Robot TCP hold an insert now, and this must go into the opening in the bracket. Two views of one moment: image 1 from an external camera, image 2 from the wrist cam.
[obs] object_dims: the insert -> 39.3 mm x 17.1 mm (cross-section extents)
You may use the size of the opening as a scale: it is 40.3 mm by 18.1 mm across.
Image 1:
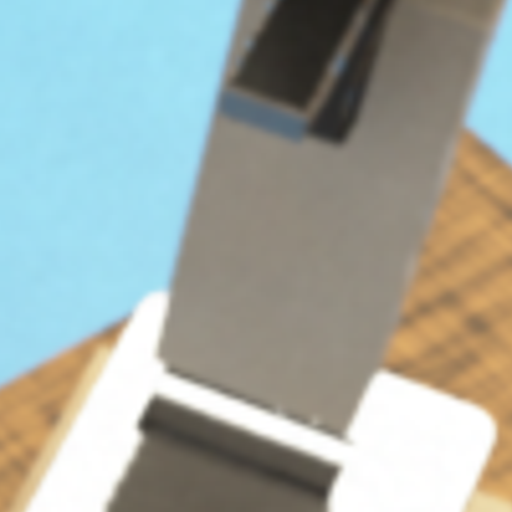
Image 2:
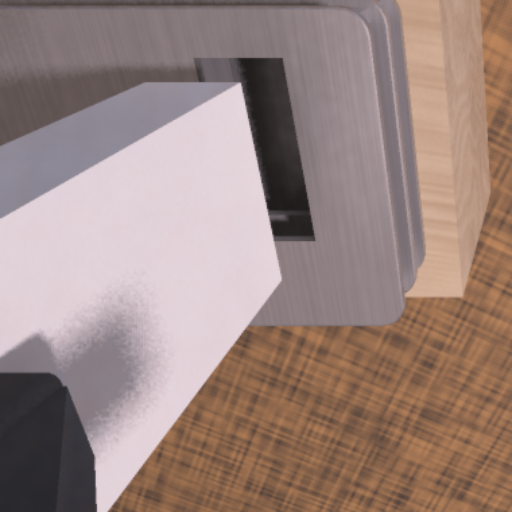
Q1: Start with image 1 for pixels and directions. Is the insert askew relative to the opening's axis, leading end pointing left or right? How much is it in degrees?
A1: 0 degrees
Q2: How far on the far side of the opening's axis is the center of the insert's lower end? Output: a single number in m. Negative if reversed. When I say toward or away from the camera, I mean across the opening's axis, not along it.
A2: -0.0003
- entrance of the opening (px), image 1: [244, 435]
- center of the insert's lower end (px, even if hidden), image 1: [263, 371]
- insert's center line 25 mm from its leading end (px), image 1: [289, 281]
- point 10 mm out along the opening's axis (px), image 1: [254, 402]
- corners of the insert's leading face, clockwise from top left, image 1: [184, 309], [370, 379], [344, 434], [156, 362]
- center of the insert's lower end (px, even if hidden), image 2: [220, 185]
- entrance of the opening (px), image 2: [258, 155]
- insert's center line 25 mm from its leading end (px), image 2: [159, 236]
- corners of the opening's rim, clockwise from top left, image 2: [193, 57], [282, 57], [315, 241], [236, 241]
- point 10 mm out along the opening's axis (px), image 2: [240, 170]
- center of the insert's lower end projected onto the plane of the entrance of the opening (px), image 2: [257, 155]
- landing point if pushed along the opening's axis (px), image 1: [243, 436]
